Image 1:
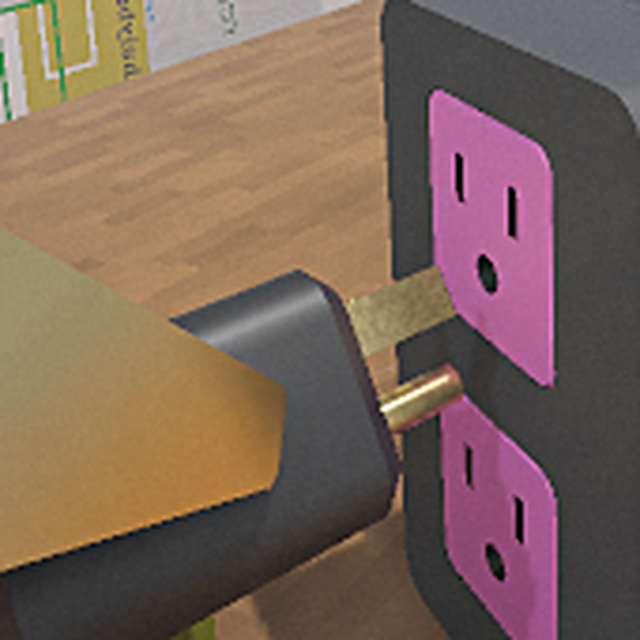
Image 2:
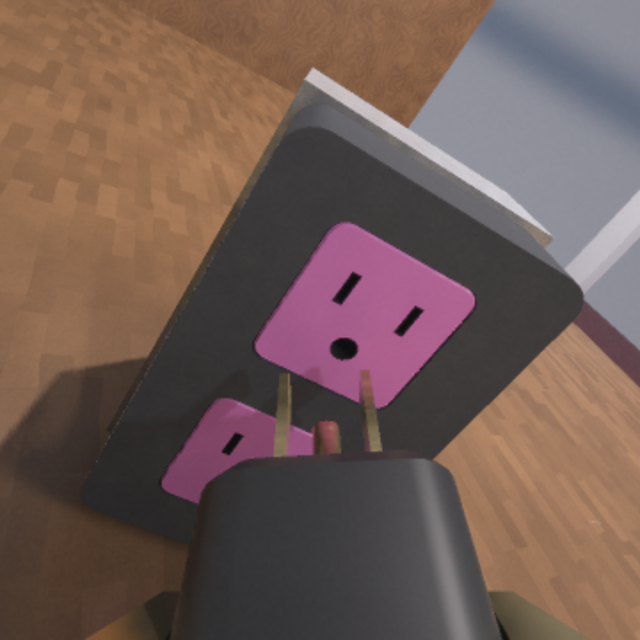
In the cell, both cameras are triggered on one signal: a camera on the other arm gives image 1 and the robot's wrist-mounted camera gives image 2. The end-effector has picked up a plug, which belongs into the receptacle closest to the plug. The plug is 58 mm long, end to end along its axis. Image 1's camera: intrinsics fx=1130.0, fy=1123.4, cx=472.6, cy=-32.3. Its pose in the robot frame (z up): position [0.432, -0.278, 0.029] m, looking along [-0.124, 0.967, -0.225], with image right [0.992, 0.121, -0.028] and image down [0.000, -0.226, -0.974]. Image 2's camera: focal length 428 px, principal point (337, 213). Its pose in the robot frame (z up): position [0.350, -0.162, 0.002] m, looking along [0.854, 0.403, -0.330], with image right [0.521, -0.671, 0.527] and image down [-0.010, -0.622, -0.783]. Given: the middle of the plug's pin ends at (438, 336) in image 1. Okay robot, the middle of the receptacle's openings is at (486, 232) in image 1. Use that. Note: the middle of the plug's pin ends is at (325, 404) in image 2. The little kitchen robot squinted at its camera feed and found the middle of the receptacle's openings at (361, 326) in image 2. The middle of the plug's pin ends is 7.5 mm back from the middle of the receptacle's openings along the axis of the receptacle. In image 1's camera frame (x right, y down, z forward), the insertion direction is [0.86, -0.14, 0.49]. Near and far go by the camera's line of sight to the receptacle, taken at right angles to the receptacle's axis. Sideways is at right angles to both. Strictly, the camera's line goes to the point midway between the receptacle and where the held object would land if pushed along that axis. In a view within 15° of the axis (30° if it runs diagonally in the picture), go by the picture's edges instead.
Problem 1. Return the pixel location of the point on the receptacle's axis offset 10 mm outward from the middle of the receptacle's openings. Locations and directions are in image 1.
(416, 252)
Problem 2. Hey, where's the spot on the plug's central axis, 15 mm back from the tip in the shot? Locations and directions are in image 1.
(334, 384)
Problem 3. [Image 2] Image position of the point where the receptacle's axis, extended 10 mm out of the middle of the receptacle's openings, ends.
(365, 367)
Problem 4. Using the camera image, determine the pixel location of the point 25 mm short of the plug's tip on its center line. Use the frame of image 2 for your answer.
(332, 589)
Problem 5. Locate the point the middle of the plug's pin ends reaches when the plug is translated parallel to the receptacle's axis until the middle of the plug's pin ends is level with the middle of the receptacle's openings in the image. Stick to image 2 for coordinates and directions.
(326, 372)
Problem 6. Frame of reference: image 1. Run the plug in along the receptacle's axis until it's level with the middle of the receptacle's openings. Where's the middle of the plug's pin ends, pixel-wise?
(488, 318)
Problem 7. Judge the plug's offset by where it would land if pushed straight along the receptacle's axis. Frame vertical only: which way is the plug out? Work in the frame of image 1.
Toward the bottom
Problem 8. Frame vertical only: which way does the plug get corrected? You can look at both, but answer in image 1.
Toward the top
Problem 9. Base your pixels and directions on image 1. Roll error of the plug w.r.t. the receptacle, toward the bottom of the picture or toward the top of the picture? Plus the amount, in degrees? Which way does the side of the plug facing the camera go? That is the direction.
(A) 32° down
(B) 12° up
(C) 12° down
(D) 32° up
D
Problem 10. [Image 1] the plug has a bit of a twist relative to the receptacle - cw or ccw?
ccw
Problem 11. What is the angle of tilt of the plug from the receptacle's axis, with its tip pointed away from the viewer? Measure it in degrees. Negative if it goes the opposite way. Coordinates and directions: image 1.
3
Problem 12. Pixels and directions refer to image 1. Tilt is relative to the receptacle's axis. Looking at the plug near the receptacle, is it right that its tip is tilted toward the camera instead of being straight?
No
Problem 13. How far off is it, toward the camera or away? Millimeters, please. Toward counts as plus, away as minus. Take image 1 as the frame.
-6.4 mm
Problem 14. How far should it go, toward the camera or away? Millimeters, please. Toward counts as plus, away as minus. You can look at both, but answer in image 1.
+6.4 mm
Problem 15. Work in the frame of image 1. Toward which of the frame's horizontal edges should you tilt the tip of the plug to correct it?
Toward the bottom edge
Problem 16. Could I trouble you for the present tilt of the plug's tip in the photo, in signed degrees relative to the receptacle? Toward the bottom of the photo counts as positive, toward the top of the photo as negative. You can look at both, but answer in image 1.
-5°
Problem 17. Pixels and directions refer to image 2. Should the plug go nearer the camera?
Yes
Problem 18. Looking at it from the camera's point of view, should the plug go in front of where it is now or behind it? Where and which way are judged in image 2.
front
